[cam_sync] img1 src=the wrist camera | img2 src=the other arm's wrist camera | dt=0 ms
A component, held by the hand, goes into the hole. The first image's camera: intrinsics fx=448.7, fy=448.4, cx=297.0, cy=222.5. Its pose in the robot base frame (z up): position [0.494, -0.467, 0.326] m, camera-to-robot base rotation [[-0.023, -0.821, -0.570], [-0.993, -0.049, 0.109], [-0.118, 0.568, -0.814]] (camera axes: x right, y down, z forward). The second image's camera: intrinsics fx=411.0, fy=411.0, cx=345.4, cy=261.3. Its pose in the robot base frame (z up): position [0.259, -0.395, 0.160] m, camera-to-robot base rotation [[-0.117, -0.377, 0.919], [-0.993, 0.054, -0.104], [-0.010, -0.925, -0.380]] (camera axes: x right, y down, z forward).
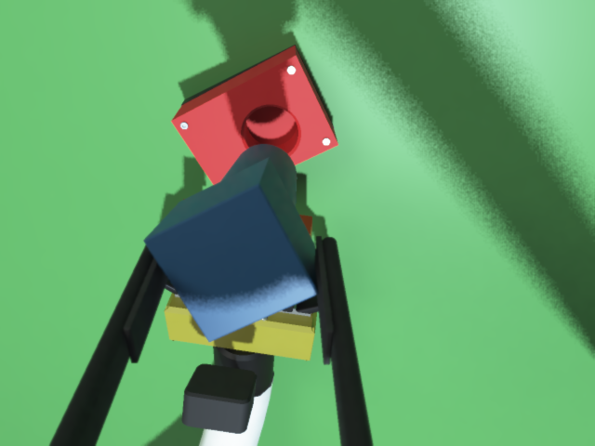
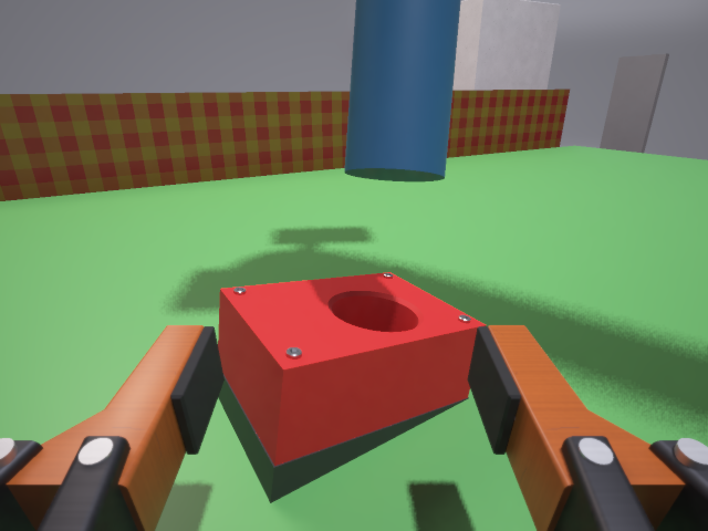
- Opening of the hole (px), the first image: [271, 134]
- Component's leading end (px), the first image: [264, 176]
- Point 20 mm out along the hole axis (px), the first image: [270, 147]
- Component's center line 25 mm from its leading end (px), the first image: [260, 188]
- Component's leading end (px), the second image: [393, 175]
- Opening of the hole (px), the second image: [375, 309]
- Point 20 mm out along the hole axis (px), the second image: [384, 256]
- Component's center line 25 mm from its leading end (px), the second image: [400, 94]
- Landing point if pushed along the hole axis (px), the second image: [372, 313]
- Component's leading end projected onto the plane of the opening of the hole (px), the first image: [267, 141]

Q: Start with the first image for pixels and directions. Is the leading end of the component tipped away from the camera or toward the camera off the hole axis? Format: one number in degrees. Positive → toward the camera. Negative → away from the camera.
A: -12

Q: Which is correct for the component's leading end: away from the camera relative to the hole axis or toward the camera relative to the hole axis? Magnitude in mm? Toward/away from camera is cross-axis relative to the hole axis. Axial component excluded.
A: 4.4 mm away

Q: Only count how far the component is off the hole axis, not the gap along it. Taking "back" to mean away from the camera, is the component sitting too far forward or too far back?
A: too far back

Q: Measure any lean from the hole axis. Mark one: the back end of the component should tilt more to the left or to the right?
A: right

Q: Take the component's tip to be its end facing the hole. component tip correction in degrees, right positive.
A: -3

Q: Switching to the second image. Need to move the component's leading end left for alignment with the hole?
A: No

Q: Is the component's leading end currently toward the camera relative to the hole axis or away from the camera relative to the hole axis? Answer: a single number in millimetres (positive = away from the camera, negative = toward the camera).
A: -4.5

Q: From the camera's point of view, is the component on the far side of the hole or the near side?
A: The near side
